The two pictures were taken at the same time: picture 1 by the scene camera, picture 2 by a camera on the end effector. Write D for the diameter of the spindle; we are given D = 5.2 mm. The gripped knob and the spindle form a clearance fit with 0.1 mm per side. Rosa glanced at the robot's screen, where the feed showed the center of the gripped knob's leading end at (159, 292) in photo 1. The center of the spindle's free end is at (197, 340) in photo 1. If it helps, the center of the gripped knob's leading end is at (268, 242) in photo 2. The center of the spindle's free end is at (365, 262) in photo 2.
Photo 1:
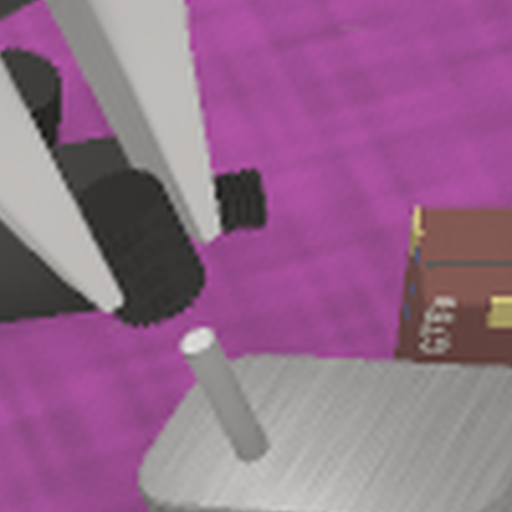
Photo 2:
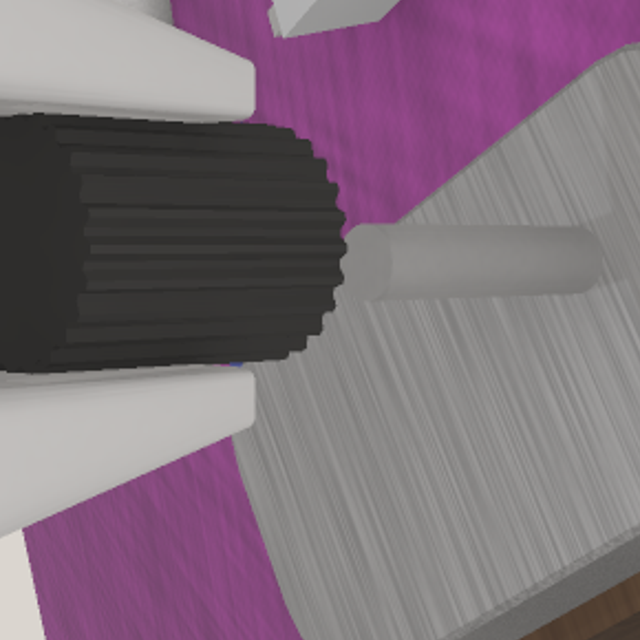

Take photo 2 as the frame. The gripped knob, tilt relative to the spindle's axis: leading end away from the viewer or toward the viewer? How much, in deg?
2° toward
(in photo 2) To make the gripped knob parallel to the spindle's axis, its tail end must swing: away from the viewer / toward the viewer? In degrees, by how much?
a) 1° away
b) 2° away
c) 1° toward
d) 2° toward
d
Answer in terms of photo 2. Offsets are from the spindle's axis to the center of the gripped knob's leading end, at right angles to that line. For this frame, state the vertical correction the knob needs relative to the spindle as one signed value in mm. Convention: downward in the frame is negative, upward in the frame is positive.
-1.3 mm
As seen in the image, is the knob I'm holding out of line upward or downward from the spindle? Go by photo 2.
upward
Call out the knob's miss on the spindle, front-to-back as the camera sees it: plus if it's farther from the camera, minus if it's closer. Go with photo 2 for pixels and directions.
-1.6 mm
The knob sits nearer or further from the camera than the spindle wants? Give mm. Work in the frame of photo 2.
Nearer, 1.6 mm.
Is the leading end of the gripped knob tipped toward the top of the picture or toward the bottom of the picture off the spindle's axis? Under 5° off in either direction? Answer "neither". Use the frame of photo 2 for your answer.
neither
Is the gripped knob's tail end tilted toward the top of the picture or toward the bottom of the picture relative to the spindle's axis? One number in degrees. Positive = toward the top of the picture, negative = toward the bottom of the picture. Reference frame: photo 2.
0
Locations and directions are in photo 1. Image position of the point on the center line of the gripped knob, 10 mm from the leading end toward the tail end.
(133, 240)
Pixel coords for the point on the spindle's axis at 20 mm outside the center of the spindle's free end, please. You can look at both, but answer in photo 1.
(143, 236)
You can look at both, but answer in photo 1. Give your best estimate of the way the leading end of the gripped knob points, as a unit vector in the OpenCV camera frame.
[0.37, 0.70, 0.60]
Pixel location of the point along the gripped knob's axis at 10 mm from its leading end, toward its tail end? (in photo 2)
(129, 242)
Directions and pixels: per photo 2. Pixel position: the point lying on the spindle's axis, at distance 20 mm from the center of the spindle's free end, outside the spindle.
(109, 265)
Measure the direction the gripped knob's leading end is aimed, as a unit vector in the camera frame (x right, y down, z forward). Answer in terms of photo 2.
[0.64, 0.00, 0.76]
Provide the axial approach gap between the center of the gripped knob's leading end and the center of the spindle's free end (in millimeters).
9.6
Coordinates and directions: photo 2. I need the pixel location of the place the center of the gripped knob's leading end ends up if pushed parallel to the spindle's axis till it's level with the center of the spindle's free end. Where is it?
(382, 242)
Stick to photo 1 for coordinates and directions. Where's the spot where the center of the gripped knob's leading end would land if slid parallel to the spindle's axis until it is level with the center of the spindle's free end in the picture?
(184, 341)
